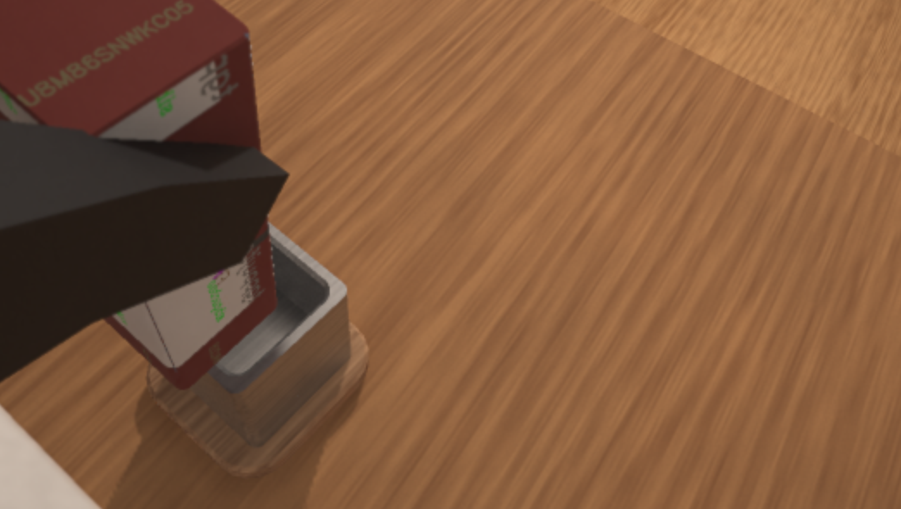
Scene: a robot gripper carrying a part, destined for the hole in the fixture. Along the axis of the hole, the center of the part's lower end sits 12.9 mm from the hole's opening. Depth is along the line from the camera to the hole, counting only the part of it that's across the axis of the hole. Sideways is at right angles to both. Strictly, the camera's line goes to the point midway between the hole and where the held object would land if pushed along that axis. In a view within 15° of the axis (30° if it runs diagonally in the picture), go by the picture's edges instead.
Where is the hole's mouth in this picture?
[243, 295]
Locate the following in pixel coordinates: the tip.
[191, 308]
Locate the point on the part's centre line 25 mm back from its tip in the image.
[172, 251]
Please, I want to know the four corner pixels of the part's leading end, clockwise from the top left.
[99, 312], [197, 234], [278, 304], [183, 391]
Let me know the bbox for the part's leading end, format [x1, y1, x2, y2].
[99, 234, 278, 391]
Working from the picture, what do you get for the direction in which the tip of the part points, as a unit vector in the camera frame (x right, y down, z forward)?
[-0.20, 0.55, 0.81]
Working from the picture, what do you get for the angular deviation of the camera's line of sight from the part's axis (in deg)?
24
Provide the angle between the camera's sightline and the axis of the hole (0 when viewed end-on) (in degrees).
29
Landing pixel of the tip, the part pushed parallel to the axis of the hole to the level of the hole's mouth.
[202, 336]
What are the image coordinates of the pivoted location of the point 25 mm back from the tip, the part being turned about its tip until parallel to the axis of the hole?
[163, 243]
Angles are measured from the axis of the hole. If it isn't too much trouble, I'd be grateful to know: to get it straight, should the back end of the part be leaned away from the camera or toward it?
Away
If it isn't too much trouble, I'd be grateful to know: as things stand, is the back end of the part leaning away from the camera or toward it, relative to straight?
Toward
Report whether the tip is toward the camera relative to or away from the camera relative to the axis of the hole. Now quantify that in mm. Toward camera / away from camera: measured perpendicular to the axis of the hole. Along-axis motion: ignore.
6 mm toward
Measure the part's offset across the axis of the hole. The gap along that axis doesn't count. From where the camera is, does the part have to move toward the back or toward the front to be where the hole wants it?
back
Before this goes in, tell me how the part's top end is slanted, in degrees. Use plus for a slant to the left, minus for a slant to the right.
-2°
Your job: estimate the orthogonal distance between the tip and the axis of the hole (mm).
12
